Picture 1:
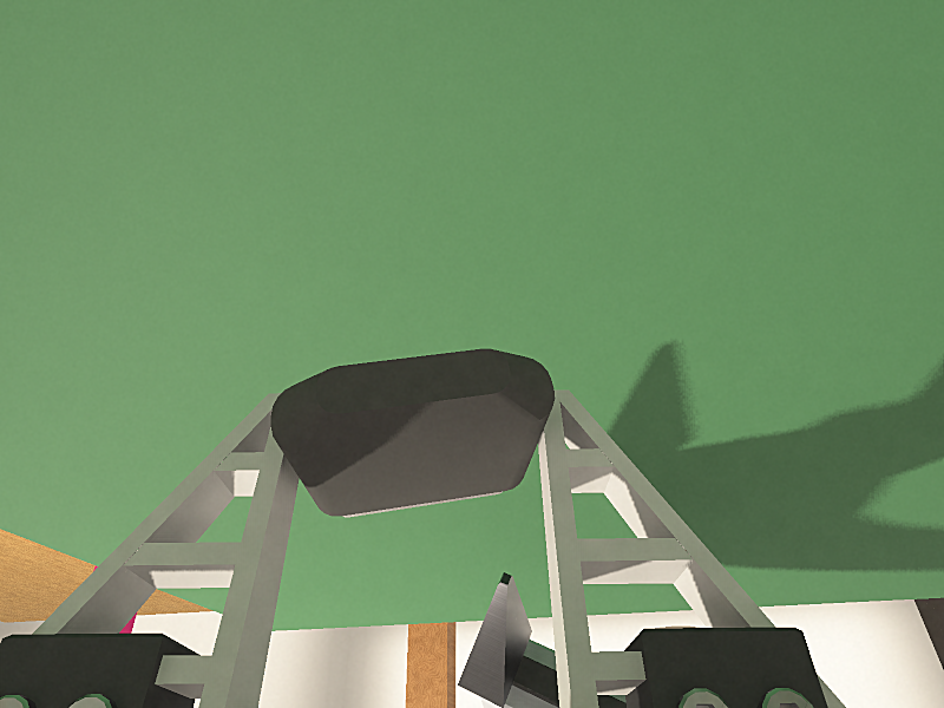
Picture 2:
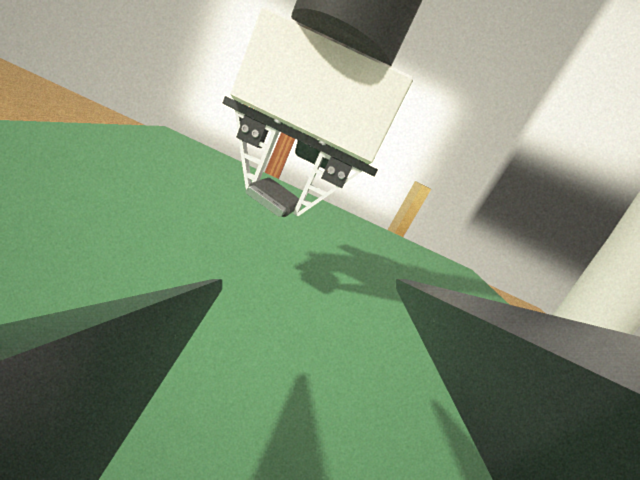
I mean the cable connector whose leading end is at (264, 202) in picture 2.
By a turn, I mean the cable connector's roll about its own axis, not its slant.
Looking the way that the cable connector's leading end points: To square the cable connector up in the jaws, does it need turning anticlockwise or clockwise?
clockwise
